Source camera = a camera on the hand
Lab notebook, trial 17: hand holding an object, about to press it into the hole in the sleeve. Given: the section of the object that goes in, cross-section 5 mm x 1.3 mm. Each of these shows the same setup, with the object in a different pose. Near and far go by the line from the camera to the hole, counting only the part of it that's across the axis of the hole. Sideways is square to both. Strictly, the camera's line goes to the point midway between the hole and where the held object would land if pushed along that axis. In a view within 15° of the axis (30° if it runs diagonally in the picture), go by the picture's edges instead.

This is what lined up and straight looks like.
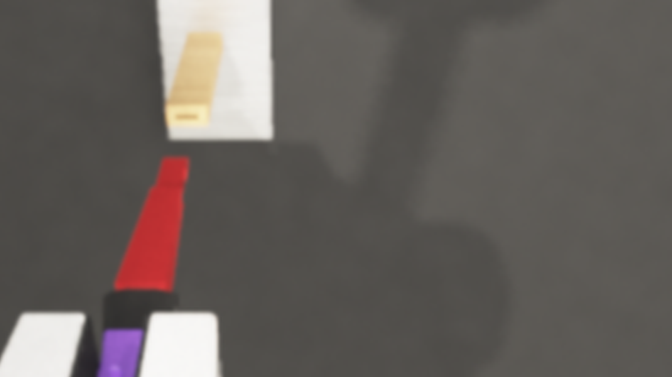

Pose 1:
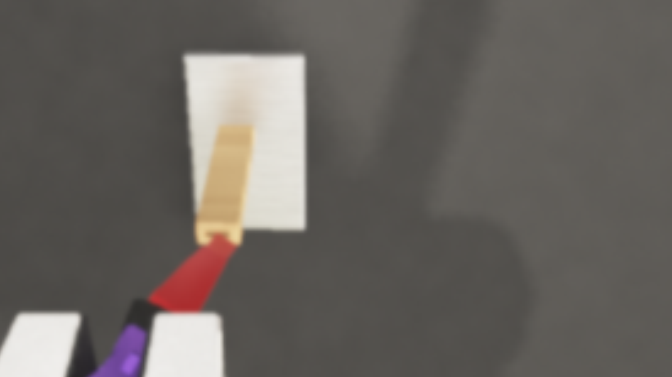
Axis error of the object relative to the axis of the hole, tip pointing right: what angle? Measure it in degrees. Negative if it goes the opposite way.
10
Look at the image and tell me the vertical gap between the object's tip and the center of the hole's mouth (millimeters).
2 mm

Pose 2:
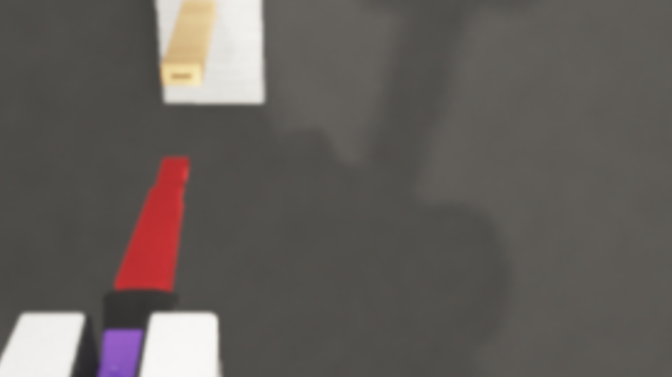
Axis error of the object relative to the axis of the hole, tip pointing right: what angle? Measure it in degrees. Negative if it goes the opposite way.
0
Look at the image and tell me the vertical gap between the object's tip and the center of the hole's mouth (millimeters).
33 mm

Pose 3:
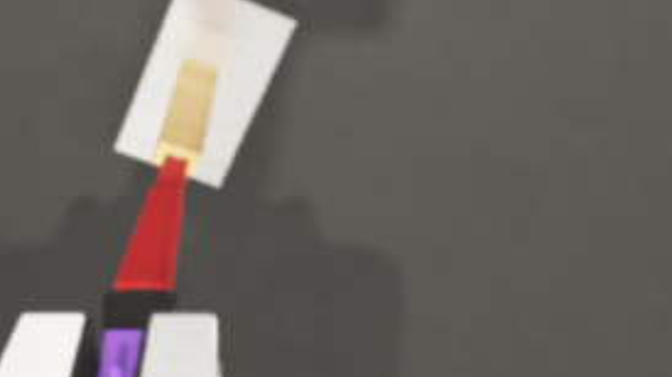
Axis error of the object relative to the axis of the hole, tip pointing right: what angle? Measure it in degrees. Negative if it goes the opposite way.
0
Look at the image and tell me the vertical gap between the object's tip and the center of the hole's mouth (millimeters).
0 mm

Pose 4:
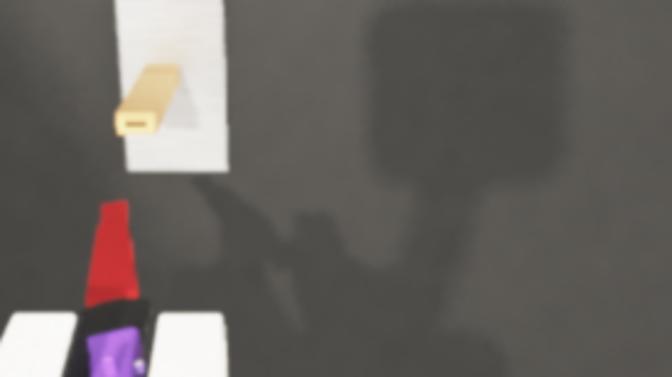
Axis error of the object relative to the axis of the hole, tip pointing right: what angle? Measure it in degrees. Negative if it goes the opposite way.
-10
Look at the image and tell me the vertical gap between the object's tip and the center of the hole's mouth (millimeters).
27 mm

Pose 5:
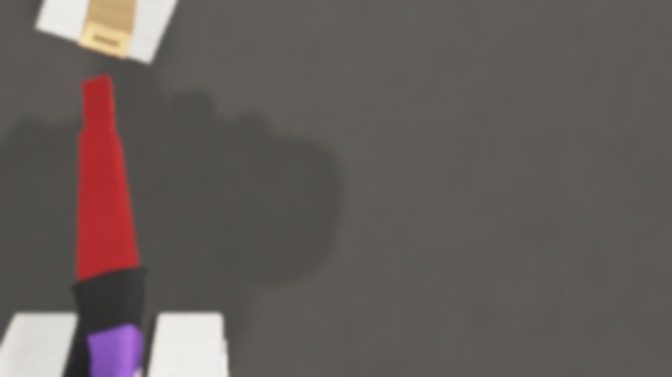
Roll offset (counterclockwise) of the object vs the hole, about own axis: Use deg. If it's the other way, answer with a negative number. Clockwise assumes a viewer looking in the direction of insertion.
38
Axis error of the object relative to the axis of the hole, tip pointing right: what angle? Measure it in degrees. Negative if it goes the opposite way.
-9
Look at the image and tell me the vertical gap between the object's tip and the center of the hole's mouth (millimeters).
9 mm

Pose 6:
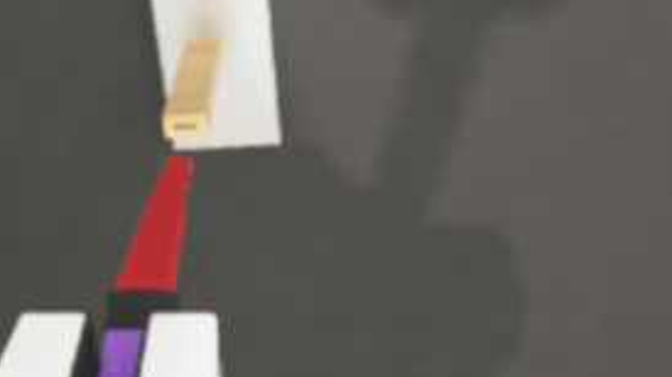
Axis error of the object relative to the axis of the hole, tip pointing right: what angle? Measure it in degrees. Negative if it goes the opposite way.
1
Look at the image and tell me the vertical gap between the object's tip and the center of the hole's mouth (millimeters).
12 mm

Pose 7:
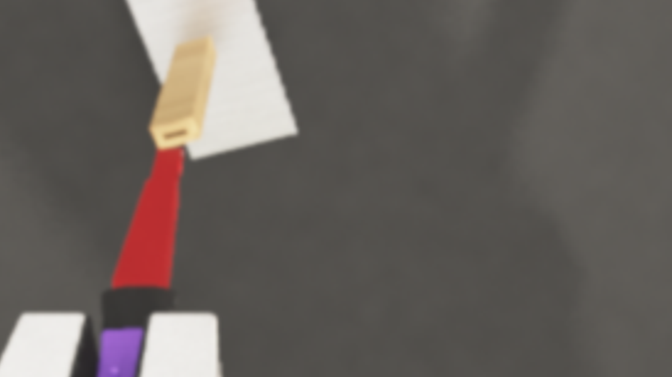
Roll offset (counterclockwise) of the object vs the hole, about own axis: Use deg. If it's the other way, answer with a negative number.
-16
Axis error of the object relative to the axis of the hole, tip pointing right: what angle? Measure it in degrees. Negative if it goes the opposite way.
-1
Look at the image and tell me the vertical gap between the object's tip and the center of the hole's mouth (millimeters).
4 mm
